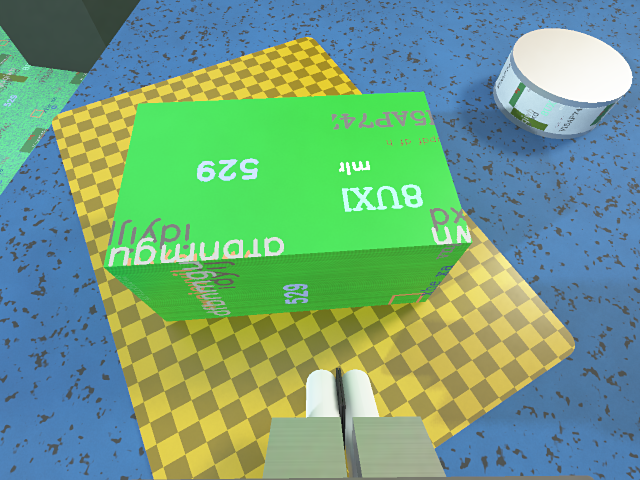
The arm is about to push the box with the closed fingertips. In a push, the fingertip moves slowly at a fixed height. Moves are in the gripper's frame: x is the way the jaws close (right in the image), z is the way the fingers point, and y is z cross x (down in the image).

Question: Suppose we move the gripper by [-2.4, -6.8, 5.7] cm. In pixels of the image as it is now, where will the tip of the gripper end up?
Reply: [290, 221]

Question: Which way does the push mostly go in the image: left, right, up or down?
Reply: up

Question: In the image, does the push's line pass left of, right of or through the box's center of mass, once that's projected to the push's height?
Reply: Through it

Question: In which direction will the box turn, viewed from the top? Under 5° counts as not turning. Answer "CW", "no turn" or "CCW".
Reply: no turn

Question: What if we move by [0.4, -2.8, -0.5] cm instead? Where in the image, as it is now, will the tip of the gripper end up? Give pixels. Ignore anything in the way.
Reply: [349, 337]

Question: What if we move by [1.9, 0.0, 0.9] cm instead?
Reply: [376, 379]

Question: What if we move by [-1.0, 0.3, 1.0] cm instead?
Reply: [314, 385]

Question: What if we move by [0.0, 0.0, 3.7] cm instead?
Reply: [333, 350]

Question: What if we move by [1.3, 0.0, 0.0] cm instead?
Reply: [366, 390]

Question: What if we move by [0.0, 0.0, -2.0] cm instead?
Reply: [341, 421]
